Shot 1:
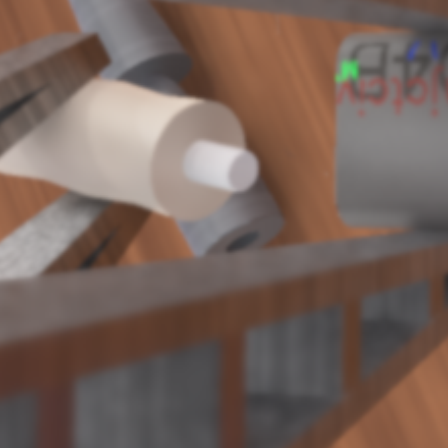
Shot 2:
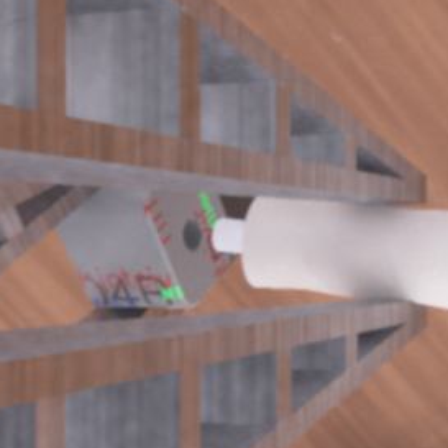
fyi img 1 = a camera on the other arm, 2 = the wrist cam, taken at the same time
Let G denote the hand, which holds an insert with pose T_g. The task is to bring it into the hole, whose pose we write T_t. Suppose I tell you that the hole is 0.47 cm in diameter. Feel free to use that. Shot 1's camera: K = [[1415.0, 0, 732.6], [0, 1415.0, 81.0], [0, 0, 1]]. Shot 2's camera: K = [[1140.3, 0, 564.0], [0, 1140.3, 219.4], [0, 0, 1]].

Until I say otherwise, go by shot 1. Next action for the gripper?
Swing the insert's rear end 10° toward the bottom of the picture and 3° to the near side, pivoting on its tip. Move the insert 5.2 mm toward the top of the picture and 8.1 mm to the far side. Then slide it straight in.
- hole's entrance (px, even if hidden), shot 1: (376, 122)
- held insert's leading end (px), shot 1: (243, 171)
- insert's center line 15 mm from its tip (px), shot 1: (140, 146)
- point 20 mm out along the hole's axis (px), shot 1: (228, 122)
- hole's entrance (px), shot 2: (193, 234)
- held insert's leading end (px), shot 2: (219, 234)
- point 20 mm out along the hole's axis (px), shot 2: (316, 232)
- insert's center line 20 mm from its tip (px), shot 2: (361, 249)
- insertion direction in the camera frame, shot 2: [-0.96, 0.02, 0.28]
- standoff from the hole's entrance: 10.7 mm
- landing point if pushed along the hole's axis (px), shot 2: (152, 235)
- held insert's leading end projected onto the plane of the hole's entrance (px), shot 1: (327, 172)
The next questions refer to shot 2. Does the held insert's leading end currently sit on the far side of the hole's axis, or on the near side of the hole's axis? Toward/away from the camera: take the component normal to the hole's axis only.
near side
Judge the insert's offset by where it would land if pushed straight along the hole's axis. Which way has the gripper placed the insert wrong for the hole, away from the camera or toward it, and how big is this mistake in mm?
Toward the camera, 9.6 mm.
